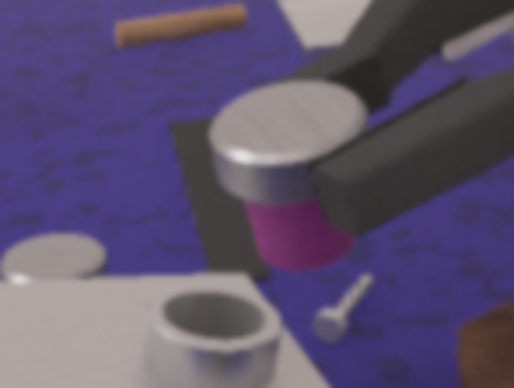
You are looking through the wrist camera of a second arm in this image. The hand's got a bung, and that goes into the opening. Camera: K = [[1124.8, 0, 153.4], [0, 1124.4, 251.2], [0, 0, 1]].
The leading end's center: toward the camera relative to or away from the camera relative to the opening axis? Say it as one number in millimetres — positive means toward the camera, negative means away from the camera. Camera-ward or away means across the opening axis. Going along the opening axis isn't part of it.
-6

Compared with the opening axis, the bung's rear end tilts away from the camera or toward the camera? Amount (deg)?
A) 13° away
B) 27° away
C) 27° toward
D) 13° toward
D

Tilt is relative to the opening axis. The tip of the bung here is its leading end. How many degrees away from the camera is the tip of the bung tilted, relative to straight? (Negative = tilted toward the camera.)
13°

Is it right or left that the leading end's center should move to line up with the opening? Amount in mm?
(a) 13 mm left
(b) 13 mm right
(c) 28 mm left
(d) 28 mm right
a

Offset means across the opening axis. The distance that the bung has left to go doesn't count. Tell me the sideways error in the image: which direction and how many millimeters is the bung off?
Right, 13 mm

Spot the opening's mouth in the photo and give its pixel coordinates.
(214, 314)

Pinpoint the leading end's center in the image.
(306, 241)

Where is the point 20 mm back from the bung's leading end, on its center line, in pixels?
(289, 138)

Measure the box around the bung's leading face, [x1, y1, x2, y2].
[258, 214, 354, 270]

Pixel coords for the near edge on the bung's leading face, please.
(306, 270)

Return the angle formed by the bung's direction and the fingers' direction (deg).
84°

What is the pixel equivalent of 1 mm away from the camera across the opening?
2.7

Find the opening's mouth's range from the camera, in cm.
18.9 cm

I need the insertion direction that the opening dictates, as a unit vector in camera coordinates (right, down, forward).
[-0.08, 0.91, 0.41]

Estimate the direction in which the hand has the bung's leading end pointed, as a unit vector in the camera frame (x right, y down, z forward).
[0.20, 0.80, 0.56]

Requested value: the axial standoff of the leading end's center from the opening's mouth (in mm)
13 mm

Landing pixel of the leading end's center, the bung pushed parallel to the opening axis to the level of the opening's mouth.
(295, 310)
